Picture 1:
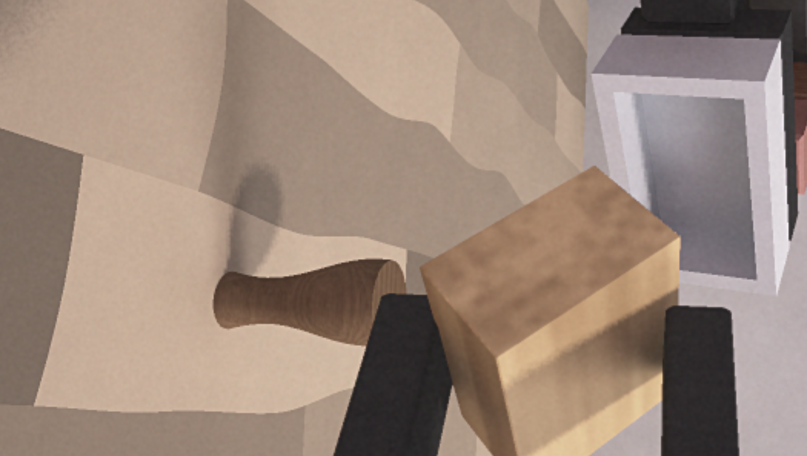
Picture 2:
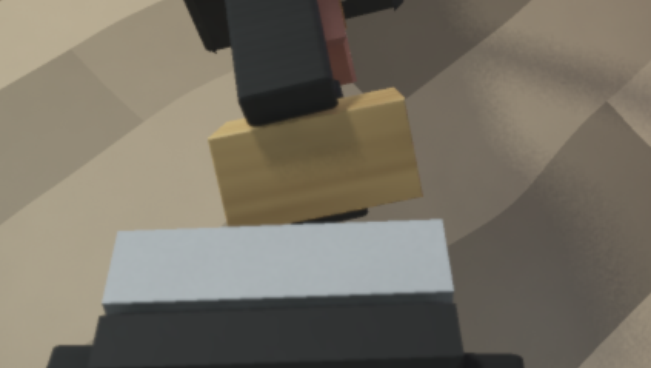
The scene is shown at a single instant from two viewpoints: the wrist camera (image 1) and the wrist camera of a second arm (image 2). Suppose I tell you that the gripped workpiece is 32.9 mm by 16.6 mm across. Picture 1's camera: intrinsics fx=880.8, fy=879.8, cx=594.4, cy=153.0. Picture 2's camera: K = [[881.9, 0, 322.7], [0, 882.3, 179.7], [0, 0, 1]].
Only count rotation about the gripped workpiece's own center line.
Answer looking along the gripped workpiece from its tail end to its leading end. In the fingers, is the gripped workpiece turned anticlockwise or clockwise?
Anticlockwise
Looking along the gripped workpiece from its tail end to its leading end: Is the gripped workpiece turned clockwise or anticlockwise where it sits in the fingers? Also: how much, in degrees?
3 degrees anticlockwise
